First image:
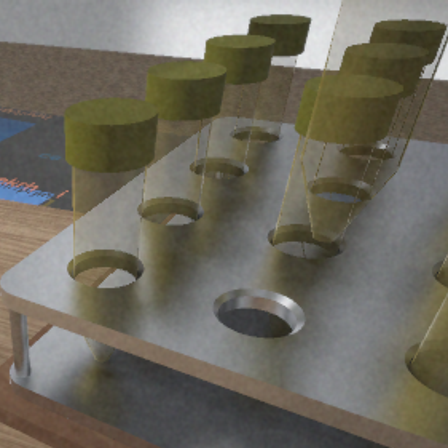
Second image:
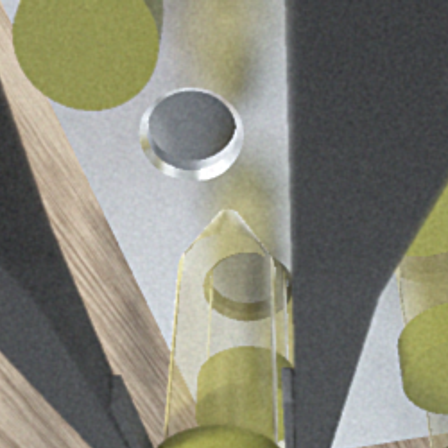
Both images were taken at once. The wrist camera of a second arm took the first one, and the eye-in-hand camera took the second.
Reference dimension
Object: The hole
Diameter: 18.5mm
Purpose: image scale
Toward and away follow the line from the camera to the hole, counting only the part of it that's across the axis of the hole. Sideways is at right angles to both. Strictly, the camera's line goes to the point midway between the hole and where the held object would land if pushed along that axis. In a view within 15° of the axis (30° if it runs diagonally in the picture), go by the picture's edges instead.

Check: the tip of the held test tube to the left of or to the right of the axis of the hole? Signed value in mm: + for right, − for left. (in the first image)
9
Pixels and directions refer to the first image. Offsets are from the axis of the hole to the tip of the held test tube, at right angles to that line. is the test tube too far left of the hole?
no
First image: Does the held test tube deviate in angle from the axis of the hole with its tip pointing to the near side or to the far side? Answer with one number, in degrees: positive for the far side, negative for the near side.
0
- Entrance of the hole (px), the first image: [258, 311]
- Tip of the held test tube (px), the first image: [323, 237]
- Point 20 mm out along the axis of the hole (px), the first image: [278, 235]
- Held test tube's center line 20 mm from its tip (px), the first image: [354, 142]
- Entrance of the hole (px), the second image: [191, 135]
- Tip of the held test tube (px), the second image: [227, 218]
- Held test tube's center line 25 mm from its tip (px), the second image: [225, 305]
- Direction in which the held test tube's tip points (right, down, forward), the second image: [0.08, -0.76, 0.64]
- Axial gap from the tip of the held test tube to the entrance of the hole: 19 mm
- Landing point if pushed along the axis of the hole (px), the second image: [229, 162]
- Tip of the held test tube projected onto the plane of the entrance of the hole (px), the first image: [300, 310]
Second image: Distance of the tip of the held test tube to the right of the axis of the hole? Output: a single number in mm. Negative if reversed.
8
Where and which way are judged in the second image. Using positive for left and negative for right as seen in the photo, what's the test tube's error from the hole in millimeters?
-8 mm
